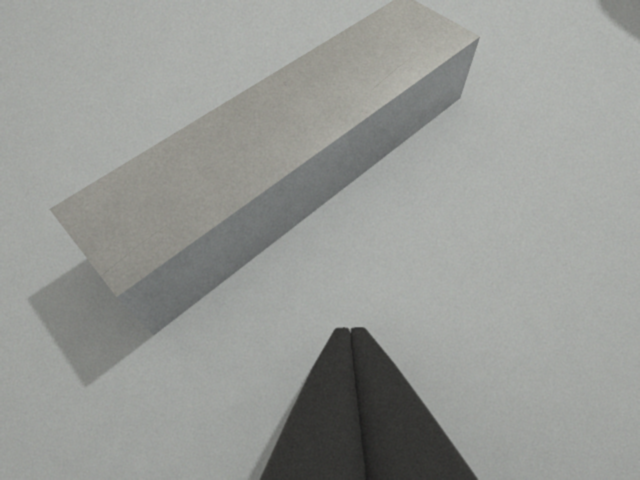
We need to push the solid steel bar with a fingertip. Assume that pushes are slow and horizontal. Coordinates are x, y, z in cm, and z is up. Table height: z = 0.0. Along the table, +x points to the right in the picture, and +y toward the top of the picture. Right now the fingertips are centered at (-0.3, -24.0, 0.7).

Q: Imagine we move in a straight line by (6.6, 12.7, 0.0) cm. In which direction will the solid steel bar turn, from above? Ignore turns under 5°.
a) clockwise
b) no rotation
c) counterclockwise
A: b
